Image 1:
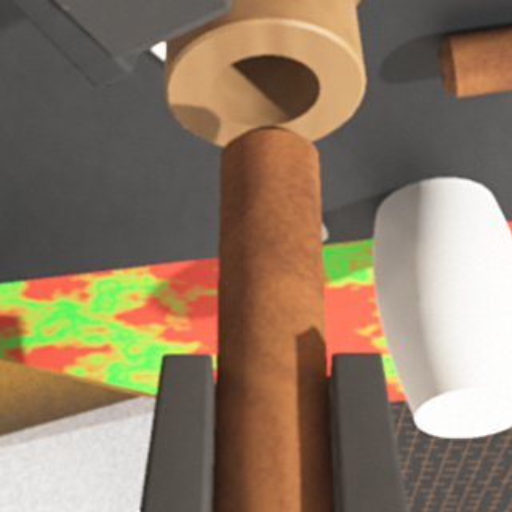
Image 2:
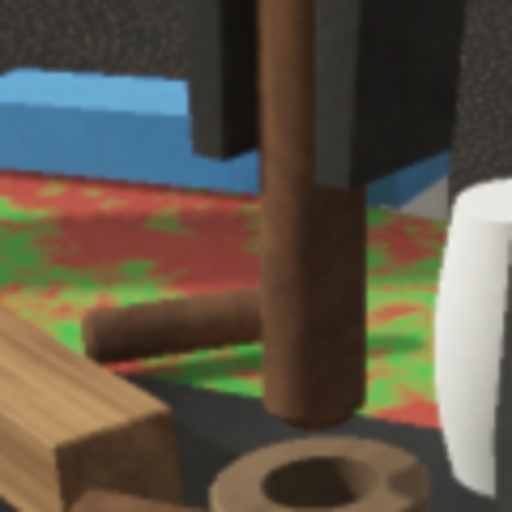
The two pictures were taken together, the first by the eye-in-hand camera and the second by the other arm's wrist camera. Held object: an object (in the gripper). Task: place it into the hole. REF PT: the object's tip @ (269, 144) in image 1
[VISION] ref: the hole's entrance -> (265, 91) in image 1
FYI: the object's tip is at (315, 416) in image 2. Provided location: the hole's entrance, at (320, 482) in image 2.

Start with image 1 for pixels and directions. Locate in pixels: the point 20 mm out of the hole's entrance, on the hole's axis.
(275, 246)
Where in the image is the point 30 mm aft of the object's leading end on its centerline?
(272, 418)
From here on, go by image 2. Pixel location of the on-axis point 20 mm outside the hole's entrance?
(306, 295)
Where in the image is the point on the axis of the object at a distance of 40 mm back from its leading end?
(312, 18)
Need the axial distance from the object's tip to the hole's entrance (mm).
7.2 mm
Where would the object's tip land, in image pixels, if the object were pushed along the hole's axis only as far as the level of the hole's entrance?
(320, 482)
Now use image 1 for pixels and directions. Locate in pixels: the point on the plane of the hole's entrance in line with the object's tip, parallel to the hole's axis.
(265, 92)
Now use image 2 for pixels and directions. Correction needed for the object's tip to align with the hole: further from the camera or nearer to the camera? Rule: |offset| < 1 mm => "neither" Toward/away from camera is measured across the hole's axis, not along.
neither
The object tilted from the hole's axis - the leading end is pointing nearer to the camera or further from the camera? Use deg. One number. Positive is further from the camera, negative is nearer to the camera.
0.0
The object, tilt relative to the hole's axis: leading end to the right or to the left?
left
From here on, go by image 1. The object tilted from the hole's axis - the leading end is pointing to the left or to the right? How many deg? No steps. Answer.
right, 2.6 degrees
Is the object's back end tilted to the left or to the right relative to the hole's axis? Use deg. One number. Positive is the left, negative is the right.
2.6
